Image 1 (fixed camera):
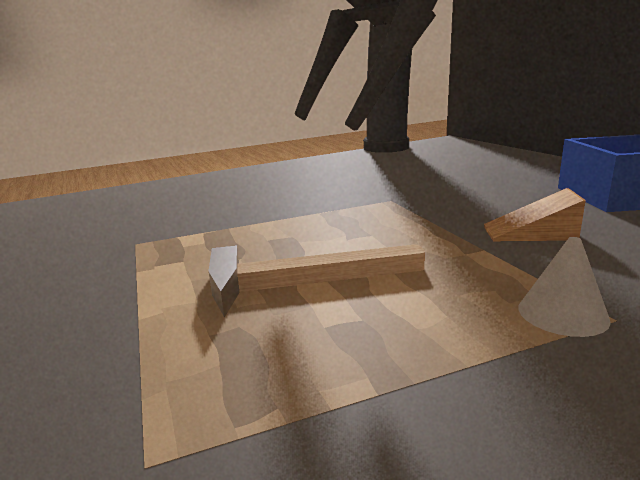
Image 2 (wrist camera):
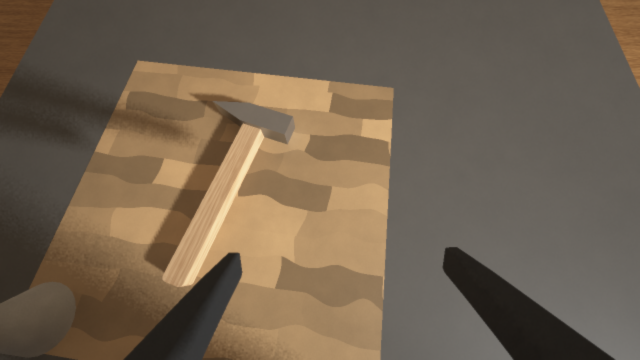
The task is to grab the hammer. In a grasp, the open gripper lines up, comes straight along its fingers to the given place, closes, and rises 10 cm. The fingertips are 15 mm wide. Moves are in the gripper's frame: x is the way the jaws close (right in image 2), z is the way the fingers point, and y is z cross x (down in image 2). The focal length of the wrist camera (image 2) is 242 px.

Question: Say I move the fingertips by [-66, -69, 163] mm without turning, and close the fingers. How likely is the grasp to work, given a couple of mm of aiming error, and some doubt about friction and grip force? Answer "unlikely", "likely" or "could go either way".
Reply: could go either way
